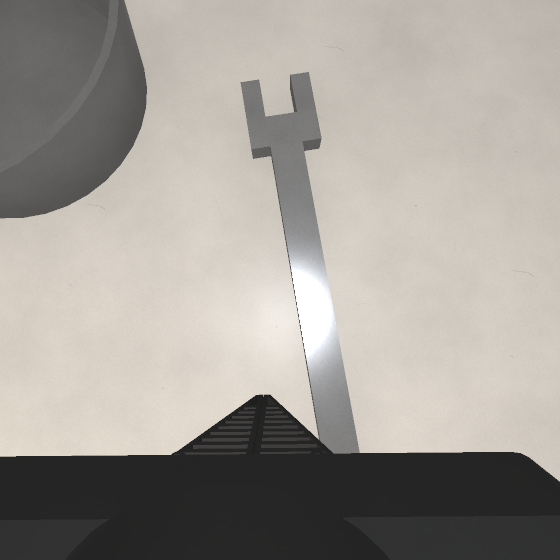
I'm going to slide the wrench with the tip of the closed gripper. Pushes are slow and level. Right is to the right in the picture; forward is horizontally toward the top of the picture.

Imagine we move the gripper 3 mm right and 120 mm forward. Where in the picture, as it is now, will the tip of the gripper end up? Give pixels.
(270, 151)

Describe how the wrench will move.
It slides along with almost no turn.
